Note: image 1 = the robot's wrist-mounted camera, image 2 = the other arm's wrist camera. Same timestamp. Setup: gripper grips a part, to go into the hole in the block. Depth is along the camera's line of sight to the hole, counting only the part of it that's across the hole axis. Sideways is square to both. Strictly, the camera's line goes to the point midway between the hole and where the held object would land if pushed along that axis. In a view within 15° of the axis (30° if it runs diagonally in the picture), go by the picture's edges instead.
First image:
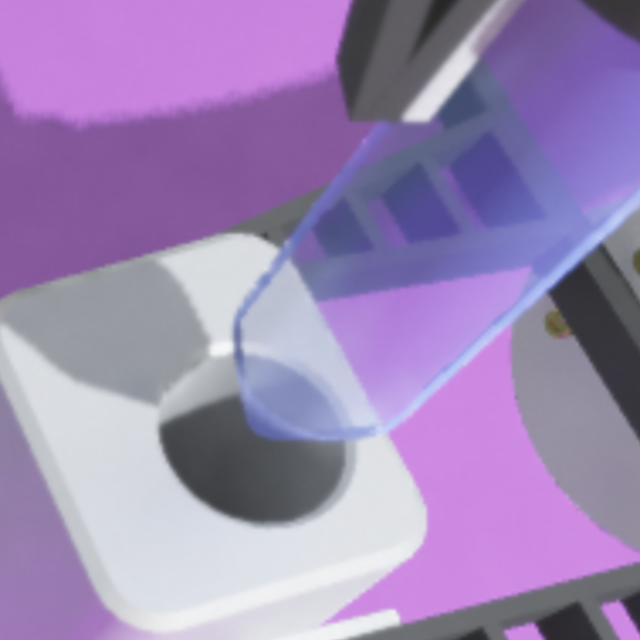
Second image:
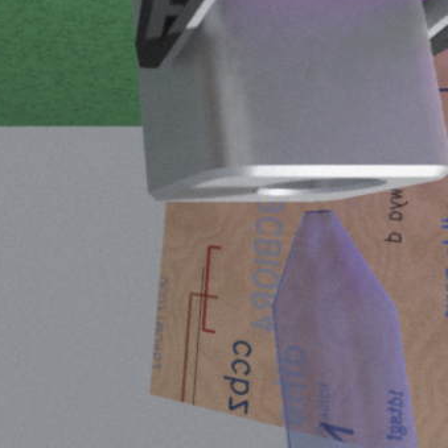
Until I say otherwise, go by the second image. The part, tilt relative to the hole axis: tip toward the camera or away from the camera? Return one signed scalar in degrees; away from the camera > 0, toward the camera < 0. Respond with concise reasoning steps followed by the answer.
If it were straight, the part would be seen about 85° from end-on
It's seen about 85° from end-on
Its rear end leans 85 - 85 = 0°
Answer: 0
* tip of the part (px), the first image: (268, 417)
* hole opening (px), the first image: (253, 433)
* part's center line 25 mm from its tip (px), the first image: (348, 330)
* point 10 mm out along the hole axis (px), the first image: (282, 401)
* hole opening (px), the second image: (314, 187)
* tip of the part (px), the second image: (318, 211)
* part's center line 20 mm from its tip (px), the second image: (331, 310)
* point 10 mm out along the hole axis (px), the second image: (321, 234)
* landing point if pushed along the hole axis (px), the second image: (314, 187)
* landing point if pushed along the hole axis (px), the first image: (253, 433)
